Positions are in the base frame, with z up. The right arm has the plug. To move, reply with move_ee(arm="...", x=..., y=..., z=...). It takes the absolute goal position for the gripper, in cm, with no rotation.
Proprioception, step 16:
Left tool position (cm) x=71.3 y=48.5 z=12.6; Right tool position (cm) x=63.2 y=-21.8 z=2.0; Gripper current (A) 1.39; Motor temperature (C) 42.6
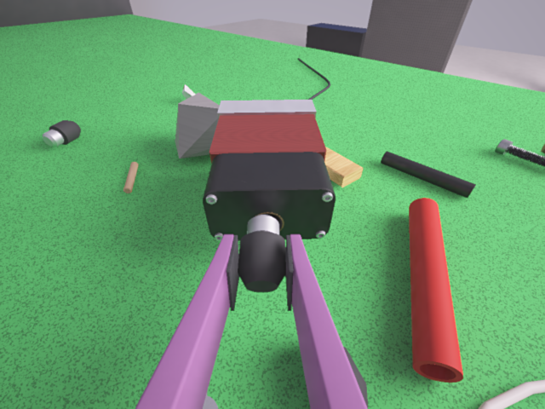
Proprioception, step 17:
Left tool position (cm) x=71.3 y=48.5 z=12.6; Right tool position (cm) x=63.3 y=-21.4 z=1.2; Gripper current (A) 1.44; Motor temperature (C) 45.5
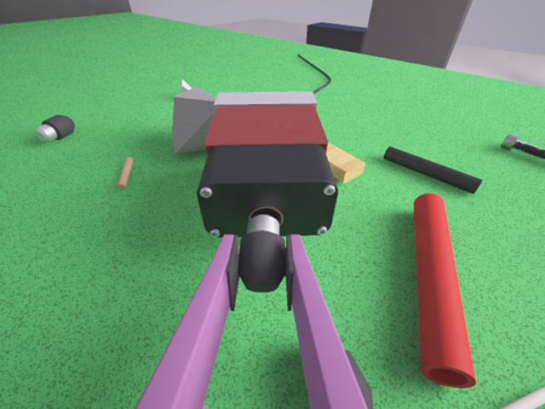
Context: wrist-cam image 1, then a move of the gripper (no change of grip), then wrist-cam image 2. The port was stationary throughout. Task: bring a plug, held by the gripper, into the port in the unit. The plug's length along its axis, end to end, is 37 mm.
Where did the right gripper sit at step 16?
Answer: x=63.2 y=-21.8 z=2.0
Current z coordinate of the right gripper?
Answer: 1.2
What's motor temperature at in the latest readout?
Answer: 45.5 C
